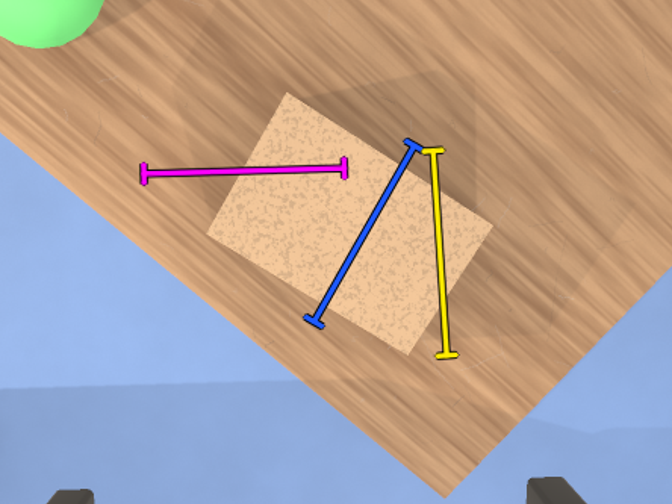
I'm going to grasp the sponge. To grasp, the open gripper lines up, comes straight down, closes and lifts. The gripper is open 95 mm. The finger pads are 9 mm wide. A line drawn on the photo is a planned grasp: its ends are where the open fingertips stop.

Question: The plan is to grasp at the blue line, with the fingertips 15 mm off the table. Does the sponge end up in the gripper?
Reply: Yes
